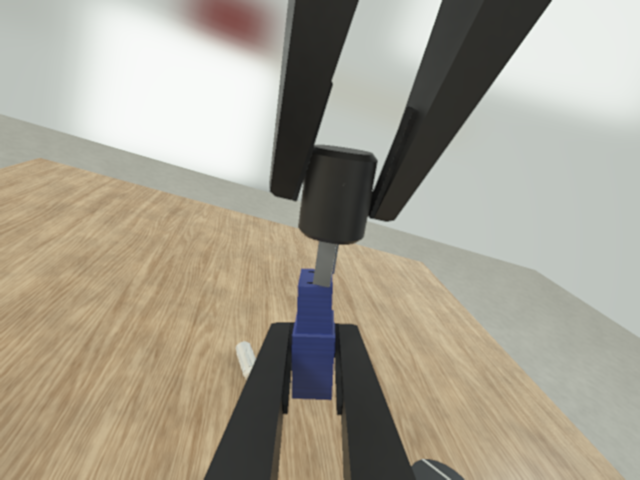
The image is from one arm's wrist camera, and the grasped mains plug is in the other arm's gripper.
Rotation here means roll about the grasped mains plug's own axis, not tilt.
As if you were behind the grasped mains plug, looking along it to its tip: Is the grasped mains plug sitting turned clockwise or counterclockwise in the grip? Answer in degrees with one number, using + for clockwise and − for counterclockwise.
22
